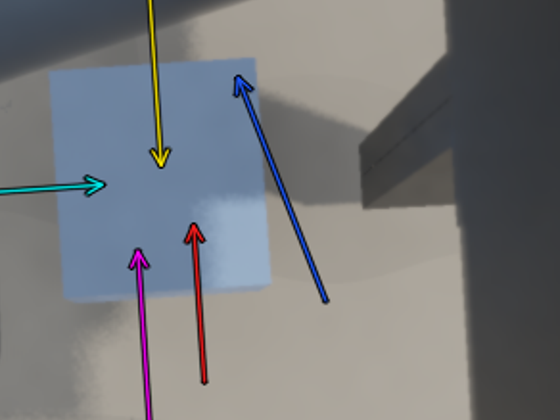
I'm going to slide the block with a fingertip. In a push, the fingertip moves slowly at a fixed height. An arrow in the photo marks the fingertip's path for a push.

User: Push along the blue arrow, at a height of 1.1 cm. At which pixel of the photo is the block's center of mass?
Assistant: (160, 188)

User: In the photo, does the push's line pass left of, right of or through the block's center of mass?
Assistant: Right of it

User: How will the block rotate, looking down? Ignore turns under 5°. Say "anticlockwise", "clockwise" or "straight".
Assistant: anticlockwise
